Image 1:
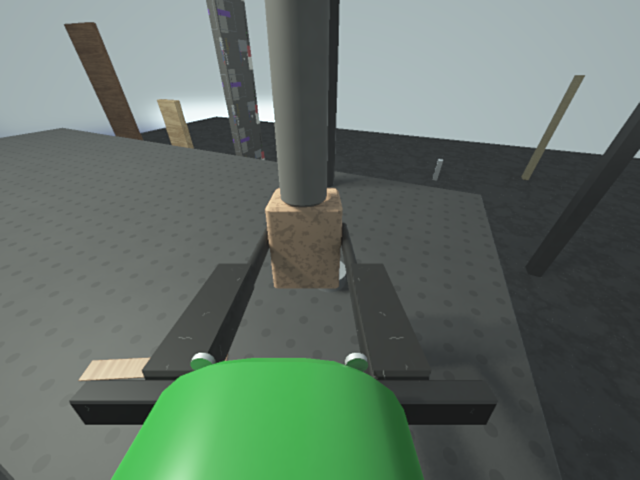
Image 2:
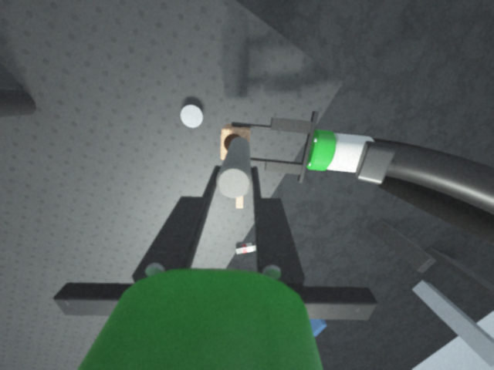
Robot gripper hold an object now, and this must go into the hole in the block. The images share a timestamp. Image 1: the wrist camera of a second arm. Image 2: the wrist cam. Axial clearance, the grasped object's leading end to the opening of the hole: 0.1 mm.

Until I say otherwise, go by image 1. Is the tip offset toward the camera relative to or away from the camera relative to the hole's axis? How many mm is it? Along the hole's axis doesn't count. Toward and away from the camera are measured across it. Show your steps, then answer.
Image 1: tip at (303, 200), hole at (309, 195)
Image 2: tip at (239, 146), hole at (233, 143)
Let g be the gap along the axis, d the offset away from image 1's camera, and s the offset to the right in image 1
s ≈ -3.5 mm
In image 1 it looks -2.6 mm out along the axis: 0.95 g + 0.32 d = -2.6
In image 2 it looks 9.2 mm across the axis (right is positive): -0.95 d - 0.3 s = 9.2
Solving: g = 0.2 mm, d = -8.6 mm
=> Toward, 8.6 mm
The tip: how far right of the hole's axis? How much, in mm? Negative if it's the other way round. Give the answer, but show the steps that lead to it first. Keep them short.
Tip at (303, 200), hole at (309, 195)
Gap along the axis ≈ 0.1 mm
Pushed straight in, it lands at (303, 200)
Its miss has a component of 5.8 px left
Scale that way ≈ 1.65 px/mm
Offset = 5.8 / 1.65 = 3.5 mm
=> -3.5
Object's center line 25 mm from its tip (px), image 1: (302, 156)
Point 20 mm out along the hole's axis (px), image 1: (308, 162)
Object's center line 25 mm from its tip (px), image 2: (239, 151)
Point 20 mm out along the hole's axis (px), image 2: (232, 147)
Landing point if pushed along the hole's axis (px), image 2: (239, 146)
